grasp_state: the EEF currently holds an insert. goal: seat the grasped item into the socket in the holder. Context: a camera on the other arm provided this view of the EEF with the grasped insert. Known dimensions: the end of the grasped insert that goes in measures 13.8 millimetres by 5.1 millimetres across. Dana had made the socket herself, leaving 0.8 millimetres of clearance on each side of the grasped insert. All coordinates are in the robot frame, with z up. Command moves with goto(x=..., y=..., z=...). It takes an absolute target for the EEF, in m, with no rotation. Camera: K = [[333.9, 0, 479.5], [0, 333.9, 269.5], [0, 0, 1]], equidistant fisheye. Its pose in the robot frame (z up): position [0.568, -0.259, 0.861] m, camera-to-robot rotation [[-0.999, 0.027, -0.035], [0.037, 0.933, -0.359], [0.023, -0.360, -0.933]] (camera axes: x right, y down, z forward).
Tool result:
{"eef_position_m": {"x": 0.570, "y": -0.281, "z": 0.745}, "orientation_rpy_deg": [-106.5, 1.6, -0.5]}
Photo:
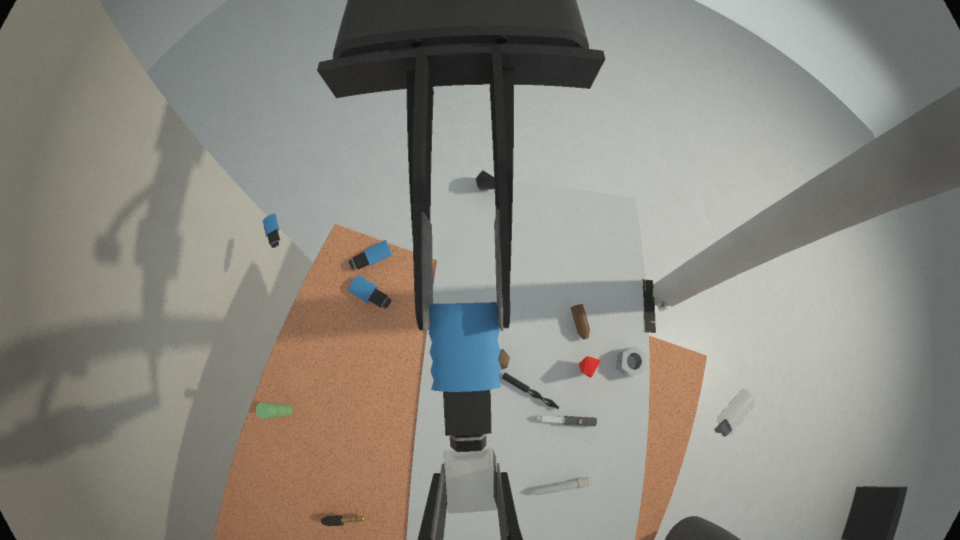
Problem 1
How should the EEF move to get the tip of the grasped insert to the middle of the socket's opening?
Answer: goto(x=0.570, y=-0.279, z=0.745)
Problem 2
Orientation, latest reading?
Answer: [-106.5, 1.6, -0.5]
